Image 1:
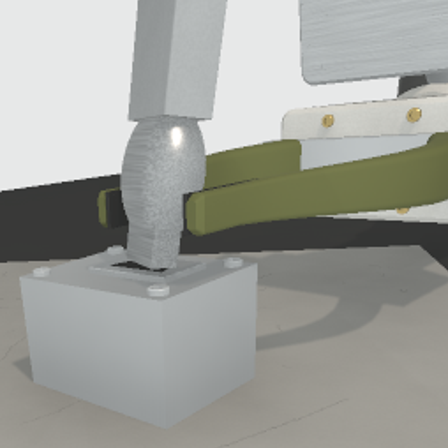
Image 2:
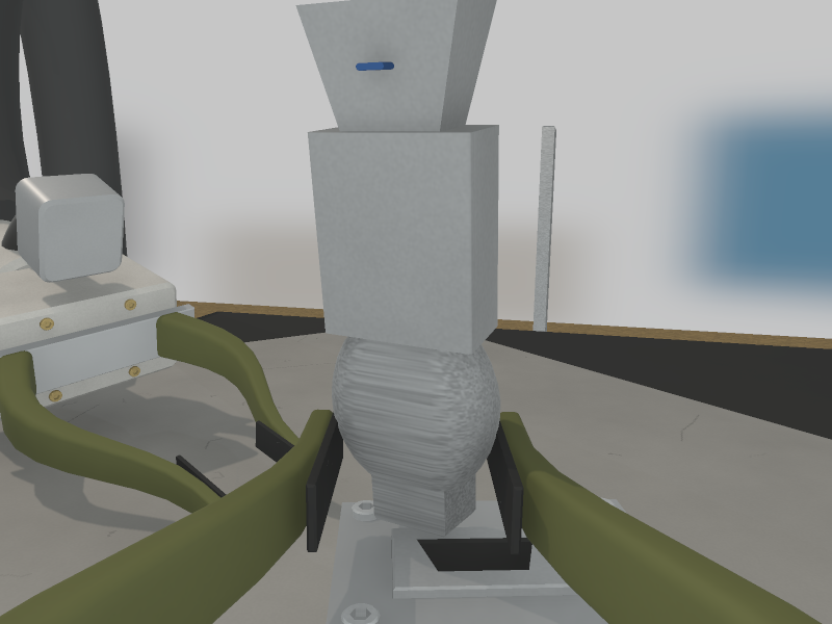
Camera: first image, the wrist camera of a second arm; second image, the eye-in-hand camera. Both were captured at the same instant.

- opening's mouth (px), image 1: (145, 264)
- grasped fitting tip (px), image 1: (152, 263)
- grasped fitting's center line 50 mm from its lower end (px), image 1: (171, 78)
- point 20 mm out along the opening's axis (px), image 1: (142, 200)
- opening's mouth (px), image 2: (479, 553)
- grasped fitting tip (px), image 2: (419, 514)
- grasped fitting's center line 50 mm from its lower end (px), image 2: (409, 272)
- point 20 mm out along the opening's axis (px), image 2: (482, 452)
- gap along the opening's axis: 0.33 cm
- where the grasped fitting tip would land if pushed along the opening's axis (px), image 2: (418, 529)
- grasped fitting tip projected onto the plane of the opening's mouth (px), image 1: (152, 274)
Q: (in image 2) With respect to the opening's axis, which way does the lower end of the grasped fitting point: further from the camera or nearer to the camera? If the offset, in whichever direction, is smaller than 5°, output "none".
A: further
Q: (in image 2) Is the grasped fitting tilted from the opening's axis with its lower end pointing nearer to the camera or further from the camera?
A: further
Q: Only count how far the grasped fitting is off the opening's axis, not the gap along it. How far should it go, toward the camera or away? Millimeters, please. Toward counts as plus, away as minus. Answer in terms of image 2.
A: +7.9 mm
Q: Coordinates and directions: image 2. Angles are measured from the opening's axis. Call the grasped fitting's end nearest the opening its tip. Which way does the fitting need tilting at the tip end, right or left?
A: Left
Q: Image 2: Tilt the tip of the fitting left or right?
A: Left
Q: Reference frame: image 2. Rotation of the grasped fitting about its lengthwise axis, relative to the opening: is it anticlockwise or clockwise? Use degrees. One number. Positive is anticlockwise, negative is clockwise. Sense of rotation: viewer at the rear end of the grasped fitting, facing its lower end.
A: -27.7
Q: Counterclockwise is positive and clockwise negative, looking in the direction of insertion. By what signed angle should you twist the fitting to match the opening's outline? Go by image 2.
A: +27.7°
